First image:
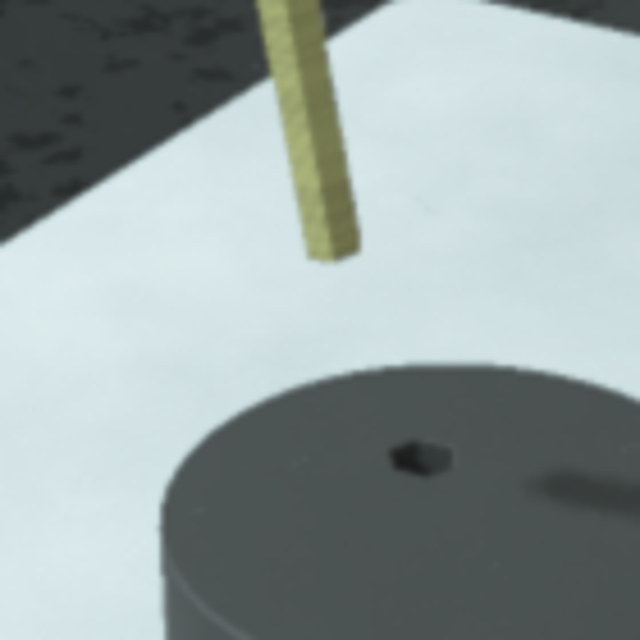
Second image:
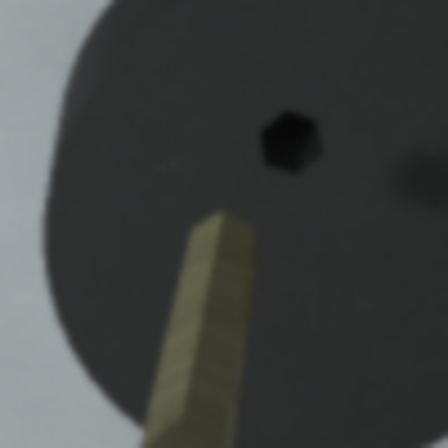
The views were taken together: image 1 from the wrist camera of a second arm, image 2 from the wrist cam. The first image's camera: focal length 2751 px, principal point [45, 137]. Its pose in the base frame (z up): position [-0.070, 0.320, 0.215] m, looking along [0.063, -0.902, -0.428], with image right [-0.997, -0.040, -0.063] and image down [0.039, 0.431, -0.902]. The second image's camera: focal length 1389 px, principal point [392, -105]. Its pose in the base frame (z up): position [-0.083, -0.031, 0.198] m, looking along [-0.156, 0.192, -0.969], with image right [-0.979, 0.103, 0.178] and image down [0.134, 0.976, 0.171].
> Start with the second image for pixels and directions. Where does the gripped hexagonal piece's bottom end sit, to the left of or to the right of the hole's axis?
left

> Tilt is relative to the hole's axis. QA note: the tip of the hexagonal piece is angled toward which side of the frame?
Right

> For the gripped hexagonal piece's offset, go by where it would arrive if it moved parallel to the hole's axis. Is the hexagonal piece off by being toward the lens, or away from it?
Toward the lens, 2.1 mm.

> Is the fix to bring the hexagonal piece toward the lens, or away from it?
Away from the lens, 2.1 mm.

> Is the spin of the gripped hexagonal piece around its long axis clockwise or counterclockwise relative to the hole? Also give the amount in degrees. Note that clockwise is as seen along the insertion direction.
6° clockwise

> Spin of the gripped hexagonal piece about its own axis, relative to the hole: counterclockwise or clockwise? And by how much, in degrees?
6° clockwise
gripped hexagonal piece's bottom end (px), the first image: [334, 249]
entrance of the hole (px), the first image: [423, 457]
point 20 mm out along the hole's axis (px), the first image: [422, 314]
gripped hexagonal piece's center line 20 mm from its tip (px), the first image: [306, 99]
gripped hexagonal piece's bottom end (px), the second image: [224, 242]
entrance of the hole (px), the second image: [293, 142]
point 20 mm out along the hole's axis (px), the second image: [312, 204]
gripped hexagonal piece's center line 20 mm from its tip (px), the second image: [206, 340]
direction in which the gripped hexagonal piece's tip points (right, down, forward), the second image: [-0.04, -0.20, 0.98]
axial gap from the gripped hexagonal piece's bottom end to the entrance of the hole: 28.5 mm
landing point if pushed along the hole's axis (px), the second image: [210, 147]
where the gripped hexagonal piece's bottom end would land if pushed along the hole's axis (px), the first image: [338, 455]
